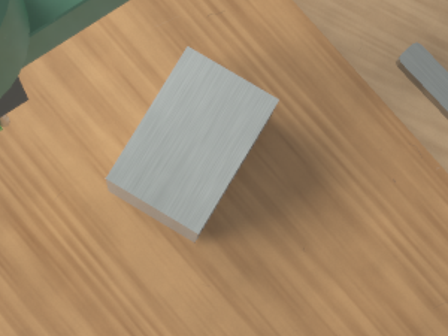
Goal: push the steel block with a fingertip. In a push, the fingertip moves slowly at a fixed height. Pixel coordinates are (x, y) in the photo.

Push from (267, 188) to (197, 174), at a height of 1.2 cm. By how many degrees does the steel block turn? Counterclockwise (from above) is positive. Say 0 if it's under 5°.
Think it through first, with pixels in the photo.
In the photo, it goes mostly left.
The center of mass is at (191, 146). Projected to the push's height, it's at (190, 150).
The push's line passes below the center of mass.
Pushing left, below the center of mass, turns it clockwise.
Answer: -21
